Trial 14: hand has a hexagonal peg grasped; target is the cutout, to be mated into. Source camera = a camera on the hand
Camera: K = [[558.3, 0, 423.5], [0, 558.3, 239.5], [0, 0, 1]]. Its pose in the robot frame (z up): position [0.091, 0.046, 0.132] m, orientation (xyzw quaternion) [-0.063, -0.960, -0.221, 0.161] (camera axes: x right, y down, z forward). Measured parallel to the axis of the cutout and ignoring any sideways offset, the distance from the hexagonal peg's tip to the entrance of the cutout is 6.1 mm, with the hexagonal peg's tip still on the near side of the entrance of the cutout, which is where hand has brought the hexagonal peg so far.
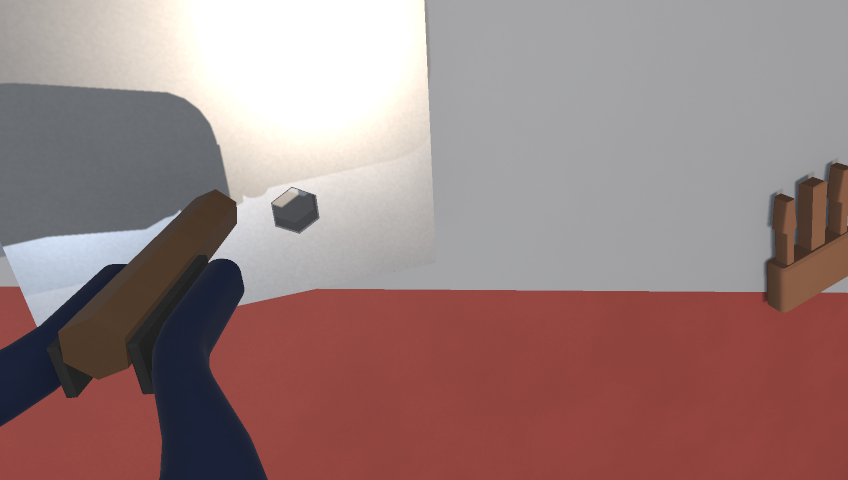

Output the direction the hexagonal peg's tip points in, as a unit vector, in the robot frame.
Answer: [-0.33, 0.02, -0.94]
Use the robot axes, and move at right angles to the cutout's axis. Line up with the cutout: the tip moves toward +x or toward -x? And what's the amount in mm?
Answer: -x, 15.1 mm
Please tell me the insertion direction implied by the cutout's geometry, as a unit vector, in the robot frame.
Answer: [0.00, 0.00, -1.00]
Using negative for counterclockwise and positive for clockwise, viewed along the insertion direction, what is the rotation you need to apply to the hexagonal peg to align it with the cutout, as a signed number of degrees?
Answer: -10°
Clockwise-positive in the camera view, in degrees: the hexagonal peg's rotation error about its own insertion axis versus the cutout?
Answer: 10°
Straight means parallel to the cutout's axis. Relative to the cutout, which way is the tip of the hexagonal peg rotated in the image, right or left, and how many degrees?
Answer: Right, 19 degrees
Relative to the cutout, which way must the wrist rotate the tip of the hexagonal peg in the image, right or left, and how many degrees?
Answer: Left, 19 degrees
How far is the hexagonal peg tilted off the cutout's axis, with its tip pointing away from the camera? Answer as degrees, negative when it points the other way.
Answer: 2
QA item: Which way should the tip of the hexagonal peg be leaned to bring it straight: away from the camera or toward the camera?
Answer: The tip should be leaned 2° toward the camera.
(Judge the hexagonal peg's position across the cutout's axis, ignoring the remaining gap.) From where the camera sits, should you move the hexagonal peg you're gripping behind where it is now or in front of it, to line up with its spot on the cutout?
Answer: Behind
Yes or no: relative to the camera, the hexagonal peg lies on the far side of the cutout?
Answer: No
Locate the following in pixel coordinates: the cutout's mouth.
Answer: [295, 210]
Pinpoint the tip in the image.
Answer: [216, 210]
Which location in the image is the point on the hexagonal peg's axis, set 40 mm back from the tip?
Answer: [111, 330]
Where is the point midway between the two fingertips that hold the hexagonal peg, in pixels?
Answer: [178, 276]
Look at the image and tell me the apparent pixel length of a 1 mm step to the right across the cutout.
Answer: 4.8
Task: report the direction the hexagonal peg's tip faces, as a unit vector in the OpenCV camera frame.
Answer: [-0.01, -0.42, 0.91]
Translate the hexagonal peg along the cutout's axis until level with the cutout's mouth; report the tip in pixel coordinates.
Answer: [216, 199]
